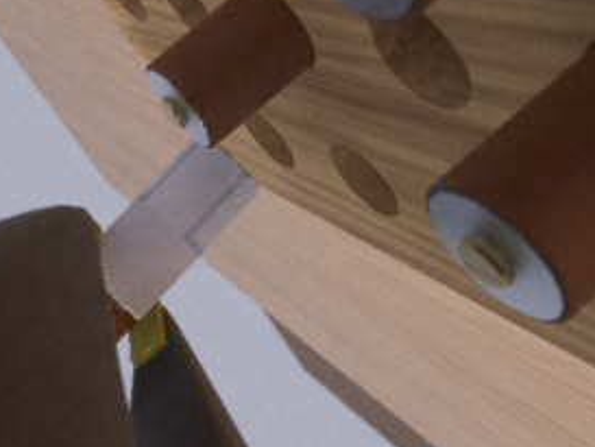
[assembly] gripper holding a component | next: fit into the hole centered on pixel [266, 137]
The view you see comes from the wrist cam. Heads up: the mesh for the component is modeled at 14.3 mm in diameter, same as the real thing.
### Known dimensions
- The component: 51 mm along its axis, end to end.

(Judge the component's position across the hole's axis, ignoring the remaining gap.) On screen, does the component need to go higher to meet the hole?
No

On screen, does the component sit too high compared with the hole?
Yes

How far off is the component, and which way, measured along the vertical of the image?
1 mm toward the top

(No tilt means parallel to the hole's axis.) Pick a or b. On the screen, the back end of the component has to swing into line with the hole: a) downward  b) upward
b

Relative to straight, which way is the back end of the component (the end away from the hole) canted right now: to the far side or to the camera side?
Far side

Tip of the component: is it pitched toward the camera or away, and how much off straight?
Toward, 3°

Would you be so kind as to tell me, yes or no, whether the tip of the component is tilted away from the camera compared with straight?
No

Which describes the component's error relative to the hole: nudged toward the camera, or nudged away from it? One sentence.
It's nudged toward the camera.

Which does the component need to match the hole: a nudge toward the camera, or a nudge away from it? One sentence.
It needs a nudge away from the camera.

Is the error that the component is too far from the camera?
No
